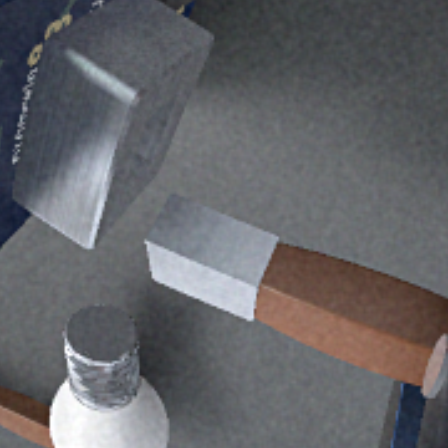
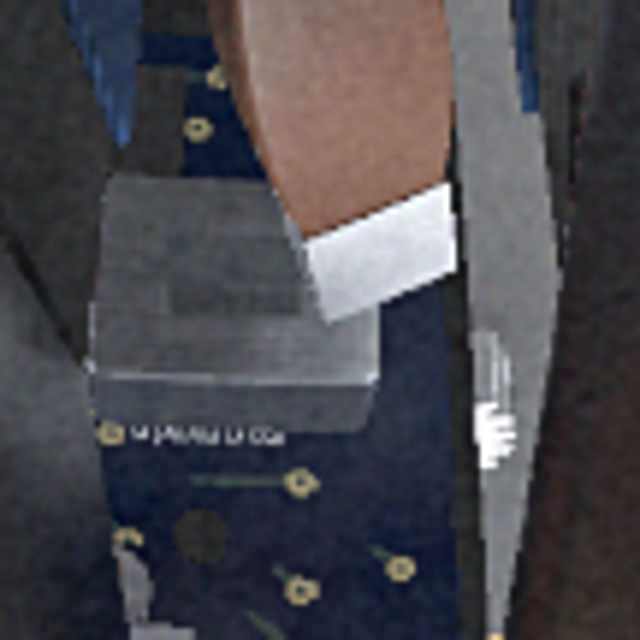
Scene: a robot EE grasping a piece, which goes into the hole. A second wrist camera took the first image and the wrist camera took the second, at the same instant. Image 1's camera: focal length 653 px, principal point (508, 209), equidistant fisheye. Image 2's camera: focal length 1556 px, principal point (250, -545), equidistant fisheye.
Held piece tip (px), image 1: (160, 237)
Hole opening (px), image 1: (150, 142)
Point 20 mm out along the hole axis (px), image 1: (327, 249)
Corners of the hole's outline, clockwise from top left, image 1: (148, 118), (180, 90), (152, 162), (122, 194)
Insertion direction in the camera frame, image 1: [-0.81, -0.50, -0.29]
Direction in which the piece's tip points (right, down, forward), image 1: [-0.90, -0.37, -0.22]
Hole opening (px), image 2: (235, 275)
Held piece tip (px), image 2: (375, 263)
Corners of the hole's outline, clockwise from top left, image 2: (167, 234), (305, 238), (305, 317), (162, 313)
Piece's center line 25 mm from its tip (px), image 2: (333, 52)
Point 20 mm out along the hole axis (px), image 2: (241, 128)
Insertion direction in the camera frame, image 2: [-0.03, 0.83, 0.56]
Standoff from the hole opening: 4.7 mm
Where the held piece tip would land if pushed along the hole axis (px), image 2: (369, 293)
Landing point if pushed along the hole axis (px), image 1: (122, 213)

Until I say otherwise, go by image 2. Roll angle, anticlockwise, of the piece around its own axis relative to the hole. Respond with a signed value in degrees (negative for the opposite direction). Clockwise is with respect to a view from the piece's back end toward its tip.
+22

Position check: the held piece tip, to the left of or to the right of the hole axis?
Right

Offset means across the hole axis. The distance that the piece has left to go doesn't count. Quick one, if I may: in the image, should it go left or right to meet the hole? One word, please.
left

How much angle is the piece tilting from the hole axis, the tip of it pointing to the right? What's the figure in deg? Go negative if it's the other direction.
+10

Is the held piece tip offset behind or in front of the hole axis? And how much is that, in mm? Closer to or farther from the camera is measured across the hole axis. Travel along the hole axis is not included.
In front, 0.2 mm

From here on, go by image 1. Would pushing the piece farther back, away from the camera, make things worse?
Yes

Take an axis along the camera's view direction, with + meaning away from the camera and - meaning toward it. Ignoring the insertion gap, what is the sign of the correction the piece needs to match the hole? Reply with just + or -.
-
